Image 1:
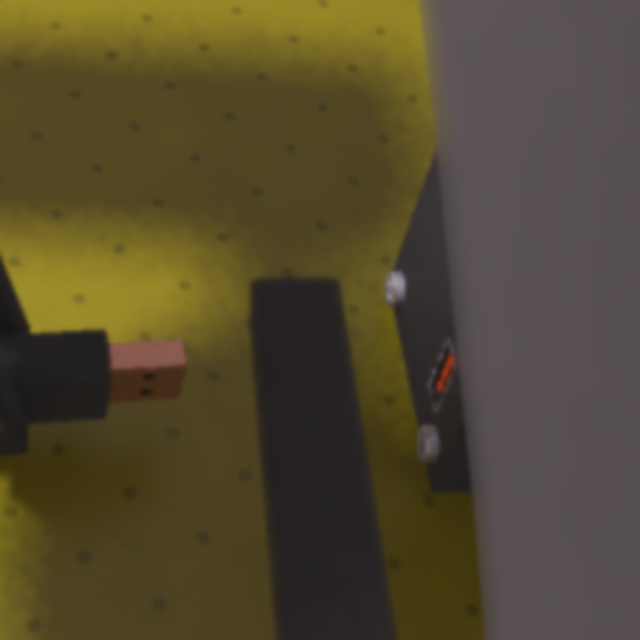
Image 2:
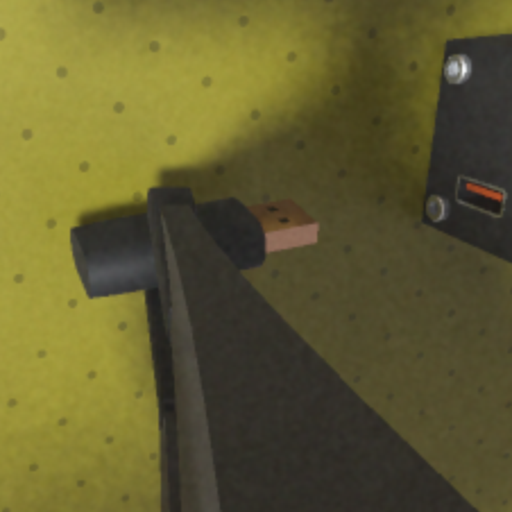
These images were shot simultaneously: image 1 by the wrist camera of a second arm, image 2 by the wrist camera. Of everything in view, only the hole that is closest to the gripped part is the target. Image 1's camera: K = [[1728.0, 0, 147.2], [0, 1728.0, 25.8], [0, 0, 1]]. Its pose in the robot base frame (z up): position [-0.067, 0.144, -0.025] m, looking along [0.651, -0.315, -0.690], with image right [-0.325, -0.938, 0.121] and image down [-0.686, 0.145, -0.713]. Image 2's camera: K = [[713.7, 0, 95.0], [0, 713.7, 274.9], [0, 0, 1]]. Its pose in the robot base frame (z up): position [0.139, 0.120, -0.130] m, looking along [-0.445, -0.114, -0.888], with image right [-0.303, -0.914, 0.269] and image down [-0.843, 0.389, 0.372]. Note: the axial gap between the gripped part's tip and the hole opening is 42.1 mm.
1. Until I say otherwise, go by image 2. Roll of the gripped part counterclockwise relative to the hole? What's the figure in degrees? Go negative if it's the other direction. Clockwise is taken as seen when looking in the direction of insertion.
-7
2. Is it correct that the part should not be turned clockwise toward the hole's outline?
Yes
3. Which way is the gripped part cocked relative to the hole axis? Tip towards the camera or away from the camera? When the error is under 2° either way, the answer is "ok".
towards
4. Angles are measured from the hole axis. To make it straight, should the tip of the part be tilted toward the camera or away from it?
The tip should be tilted 4° away from the camera.
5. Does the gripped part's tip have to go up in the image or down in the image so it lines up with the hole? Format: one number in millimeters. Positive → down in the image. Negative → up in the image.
0.7
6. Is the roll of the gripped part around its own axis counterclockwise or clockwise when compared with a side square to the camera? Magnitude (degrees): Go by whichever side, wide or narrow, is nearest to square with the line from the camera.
31° clockwise
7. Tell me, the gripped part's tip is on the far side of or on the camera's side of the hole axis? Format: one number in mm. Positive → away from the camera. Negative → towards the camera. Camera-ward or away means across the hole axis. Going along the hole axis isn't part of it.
-0.3
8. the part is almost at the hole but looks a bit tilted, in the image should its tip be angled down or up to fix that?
its tip should be angled down.
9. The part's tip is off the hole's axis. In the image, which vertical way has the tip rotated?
Up
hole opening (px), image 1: (442, 375)
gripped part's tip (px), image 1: (182, 368)
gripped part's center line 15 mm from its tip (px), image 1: (87, 375)
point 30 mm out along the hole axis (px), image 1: (258, 373)
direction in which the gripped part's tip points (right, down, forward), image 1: [0.99, -0.04, 0.14]
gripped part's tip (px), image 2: (303, 219)
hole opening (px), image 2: (479, 195)
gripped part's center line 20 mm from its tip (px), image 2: (209, 237)
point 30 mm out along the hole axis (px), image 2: (356, 215)
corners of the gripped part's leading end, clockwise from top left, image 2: (290, 197), (319, 223), (317, 243), (289, 217)
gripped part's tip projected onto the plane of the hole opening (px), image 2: (480, 192)
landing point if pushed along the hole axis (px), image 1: (441, 371)
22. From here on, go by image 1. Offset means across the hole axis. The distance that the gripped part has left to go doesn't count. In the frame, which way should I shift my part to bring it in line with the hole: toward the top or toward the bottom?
bottom
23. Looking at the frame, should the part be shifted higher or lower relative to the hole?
Lower
